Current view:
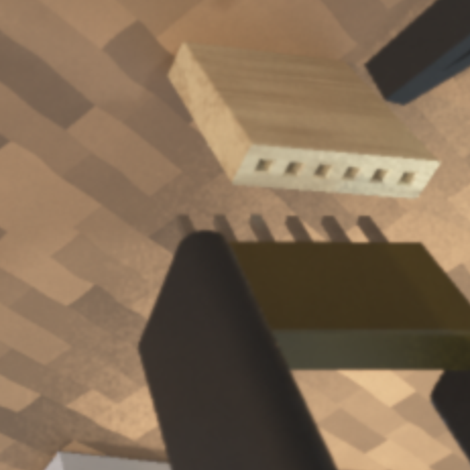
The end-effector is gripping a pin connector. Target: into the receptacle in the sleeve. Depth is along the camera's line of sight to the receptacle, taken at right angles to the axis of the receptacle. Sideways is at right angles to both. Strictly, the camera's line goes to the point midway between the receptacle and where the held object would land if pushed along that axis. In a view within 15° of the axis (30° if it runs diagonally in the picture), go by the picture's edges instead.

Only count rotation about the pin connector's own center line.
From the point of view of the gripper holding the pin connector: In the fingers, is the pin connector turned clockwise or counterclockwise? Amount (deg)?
Counterclockwise, 11.7 degrees

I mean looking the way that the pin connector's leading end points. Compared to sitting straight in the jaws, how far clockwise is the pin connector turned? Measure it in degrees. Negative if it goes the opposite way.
-11.7

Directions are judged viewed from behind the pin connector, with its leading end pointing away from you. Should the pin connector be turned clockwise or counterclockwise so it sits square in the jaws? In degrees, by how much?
Clockwise, 11.7 degrees
